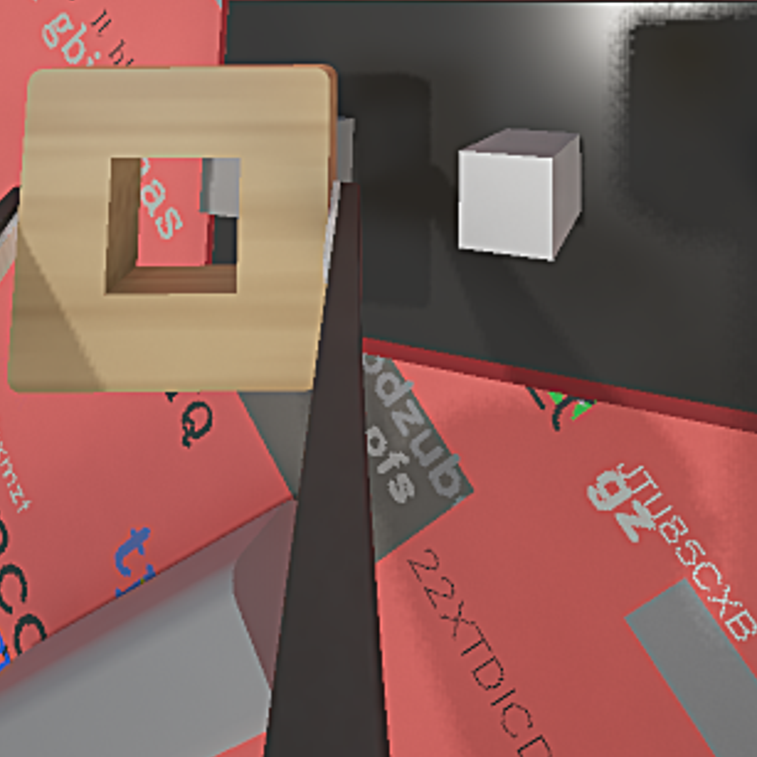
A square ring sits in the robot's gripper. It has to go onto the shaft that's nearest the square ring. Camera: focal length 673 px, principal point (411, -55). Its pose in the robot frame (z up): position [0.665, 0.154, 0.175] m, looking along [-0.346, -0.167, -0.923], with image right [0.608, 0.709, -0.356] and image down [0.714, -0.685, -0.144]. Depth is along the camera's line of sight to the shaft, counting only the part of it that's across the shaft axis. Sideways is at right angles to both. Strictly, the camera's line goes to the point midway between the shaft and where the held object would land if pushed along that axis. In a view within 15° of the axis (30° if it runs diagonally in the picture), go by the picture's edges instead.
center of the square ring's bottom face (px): (198, 204)
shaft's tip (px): (235, 174)
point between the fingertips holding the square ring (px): (191, 192)
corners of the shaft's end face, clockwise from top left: (204, 130), (272, 135), (267, 221), (198, 212)
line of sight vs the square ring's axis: 20°
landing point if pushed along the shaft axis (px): (233, 193)
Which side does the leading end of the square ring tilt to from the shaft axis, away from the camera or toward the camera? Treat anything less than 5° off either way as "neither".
away
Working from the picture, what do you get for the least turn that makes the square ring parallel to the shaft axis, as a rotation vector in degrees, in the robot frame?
[16, -15, 0]
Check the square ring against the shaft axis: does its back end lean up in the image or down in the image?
down
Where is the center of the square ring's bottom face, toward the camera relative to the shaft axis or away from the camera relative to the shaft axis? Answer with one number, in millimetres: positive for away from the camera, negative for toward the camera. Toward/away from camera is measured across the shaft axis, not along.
1
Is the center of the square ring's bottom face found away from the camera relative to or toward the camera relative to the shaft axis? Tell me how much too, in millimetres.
1 mm away
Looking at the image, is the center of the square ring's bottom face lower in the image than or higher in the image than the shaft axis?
lower
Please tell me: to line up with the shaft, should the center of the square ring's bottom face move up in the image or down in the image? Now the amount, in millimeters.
3 mm up
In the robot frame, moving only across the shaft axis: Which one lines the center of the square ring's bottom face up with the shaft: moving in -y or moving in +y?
+y
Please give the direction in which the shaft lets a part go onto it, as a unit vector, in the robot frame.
[0.00, 0.00, -1.00]
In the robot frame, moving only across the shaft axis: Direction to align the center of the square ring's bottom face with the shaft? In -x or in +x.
-x
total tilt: 22°
